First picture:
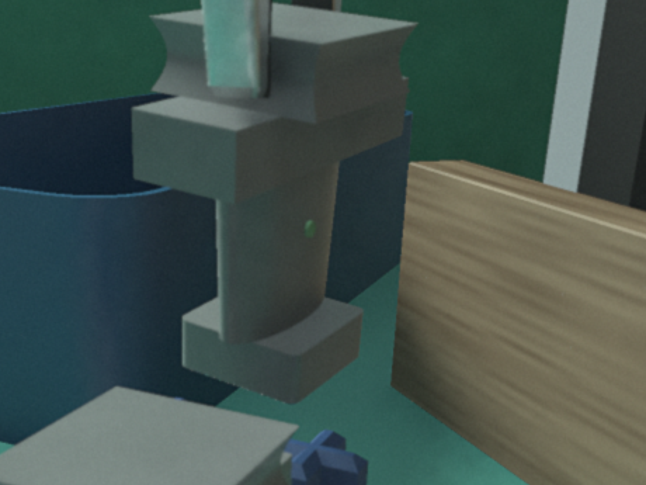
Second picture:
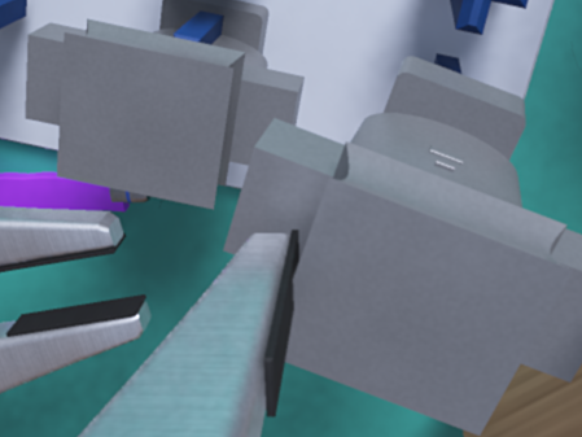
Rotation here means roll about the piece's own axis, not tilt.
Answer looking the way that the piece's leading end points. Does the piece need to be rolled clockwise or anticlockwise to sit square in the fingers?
Anticlockwise

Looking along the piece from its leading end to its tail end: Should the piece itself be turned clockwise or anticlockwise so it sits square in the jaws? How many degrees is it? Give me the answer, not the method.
Clockwise, 18°

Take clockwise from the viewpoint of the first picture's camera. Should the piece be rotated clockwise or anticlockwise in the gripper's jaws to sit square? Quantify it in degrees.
Anticlockwise, 18°

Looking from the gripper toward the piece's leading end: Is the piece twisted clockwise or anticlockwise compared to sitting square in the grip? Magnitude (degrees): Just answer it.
Clockwise, 18°
